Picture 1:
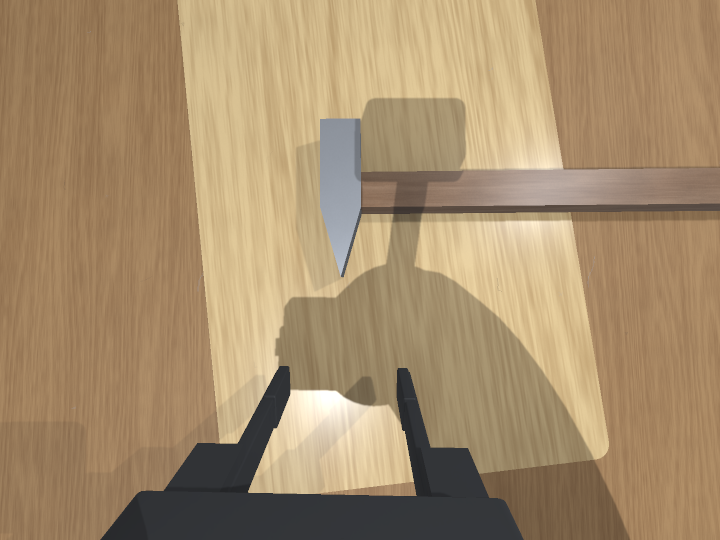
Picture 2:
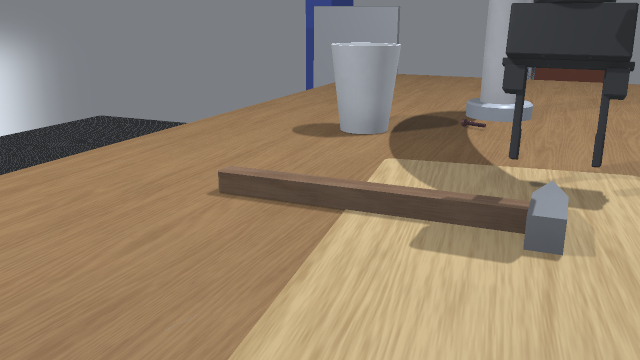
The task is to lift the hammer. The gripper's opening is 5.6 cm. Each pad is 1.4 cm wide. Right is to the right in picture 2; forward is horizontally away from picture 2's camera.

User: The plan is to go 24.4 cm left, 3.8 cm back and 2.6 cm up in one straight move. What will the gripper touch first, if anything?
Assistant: Nothing
